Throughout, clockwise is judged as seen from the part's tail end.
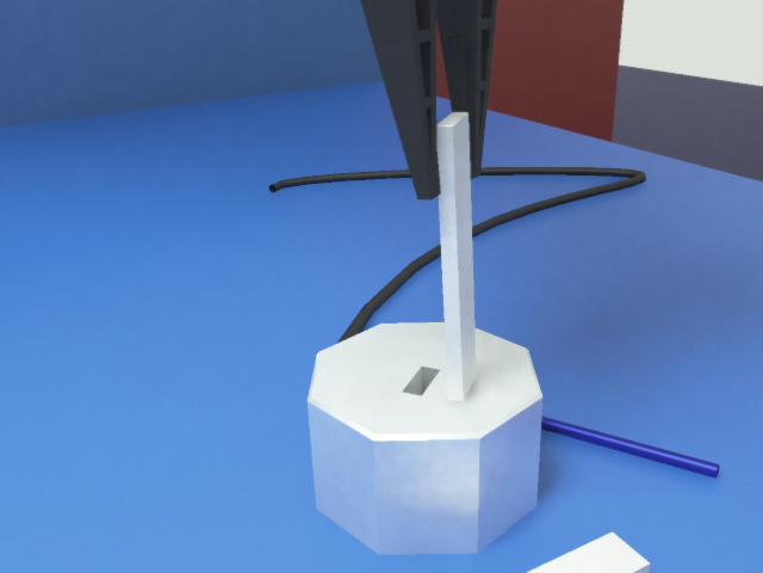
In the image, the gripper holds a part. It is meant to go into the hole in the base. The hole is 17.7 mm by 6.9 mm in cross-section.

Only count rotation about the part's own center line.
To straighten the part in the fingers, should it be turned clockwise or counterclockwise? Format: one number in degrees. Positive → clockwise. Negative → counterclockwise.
14

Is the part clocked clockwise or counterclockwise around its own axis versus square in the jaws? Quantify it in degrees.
counterclockwise, 14°
